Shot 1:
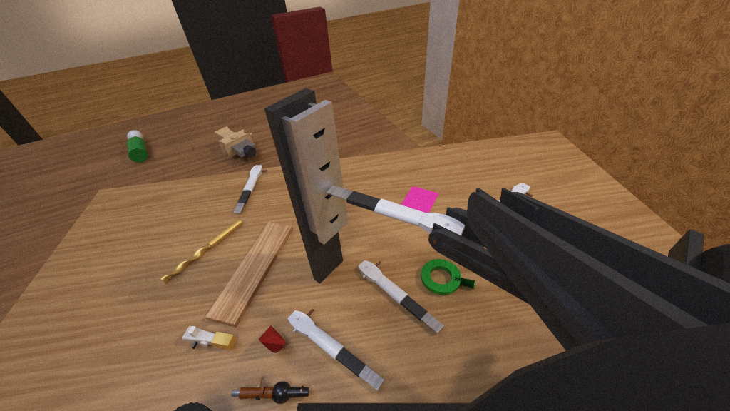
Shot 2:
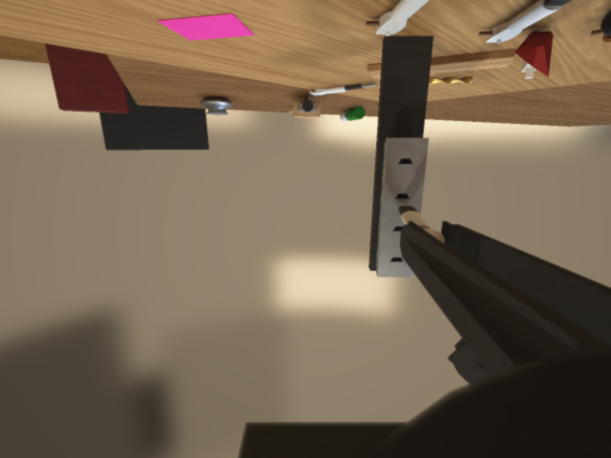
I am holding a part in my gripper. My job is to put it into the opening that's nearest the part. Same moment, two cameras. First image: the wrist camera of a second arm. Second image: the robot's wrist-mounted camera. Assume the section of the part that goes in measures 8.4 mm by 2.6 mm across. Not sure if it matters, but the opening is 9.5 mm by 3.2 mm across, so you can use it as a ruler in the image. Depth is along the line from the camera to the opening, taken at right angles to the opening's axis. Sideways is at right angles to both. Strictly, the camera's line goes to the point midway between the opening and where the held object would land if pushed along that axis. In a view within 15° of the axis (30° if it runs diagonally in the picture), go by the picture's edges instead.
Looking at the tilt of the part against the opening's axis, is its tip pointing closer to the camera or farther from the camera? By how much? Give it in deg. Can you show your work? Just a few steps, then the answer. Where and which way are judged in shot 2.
Tip at (402, 203)
30 mm back along its center line: (409, 213)
If it were straight, that would be at (417, 212)
The difference has a component of 5.8 px closer to the camera
At about 1.56 px/mm, that's 5.8 / 1.56 = 3.7 mm
Its back end leans asin(3.7 / 30) = 7° that way, so its tip points farther from the camera
Answer: 7° farther

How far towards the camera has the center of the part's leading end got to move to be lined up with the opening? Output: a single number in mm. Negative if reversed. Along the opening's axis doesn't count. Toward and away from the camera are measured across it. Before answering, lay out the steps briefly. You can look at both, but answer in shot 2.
Shot 2: tip at (402, 203), opening at (402, 196)
Shot 1: tip at (329, 190), opening at (330, 195)
Let g be the gap along the axis, d the offset away from shot 2's camera, and s the offset downward in shot 2
s ≈ 4.4 mm
In shot 2 it looks 2.5 mm out along the axis: 0.34 g + 0.94 d - 0.03 s = 2.5
In shot 1 it looks -1.7 mm out along the axis: 0.81 g - 0.53 d - 0.25 s = -1.7
Solving: g = 0.9 mm, d = 2.5 mm
Answer: 2.5

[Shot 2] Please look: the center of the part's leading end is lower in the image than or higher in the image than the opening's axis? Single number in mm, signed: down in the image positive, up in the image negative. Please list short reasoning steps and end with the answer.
Tip at (402, 203), opening at (402, 196)
Gap along the axis ≈ 0.8 mm
Pushed straight in, it lands at (402, 203)
Its miss has a component of 6.4 px down in the image
Scale that way ≈ 1.46 px/mm
Offset = 6.4 / 1.46 = 4.4 mm
Answer: 4.4
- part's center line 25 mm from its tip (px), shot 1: (361, 200)
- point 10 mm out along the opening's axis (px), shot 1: (340, 200)
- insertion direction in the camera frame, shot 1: [-0.77, -0.39, 0.50]
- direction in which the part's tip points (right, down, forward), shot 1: [-0.86, -0.28, 0.43]
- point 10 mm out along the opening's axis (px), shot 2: (407, 198)
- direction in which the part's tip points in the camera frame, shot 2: [0.16, -0.31, 0.94]
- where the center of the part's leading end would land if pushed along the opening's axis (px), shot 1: (329, 189)

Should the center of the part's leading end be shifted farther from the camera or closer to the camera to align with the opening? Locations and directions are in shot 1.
farther

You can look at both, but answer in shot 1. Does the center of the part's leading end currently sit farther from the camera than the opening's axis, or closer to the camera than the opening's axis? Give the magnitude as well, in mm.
4.1 mm closer

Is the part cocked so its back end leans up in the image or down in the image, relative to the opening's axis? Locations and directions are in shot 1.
up

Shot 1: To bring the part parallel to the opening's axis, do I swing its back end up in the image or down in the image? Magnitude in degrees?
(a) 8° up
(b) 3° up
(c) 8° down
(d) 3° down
c
